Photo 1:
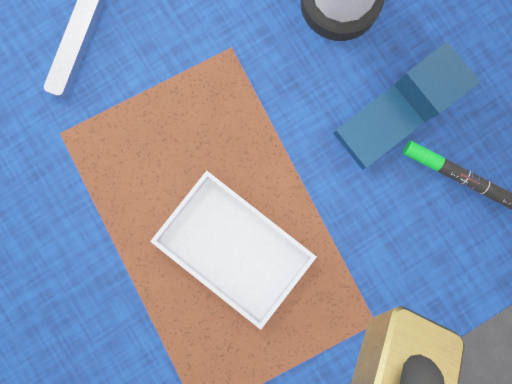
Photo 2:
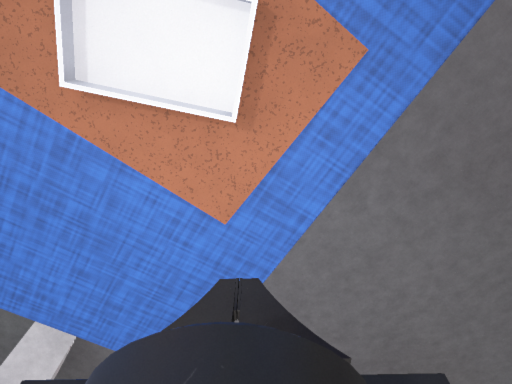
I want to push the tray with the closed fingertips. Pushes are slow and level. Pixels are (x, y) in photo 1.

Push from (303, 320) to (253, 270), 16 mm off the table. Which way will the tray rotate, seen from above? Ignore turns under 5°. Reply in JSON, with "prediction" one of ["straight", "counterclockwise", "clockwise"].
{"prediction": "straight"}
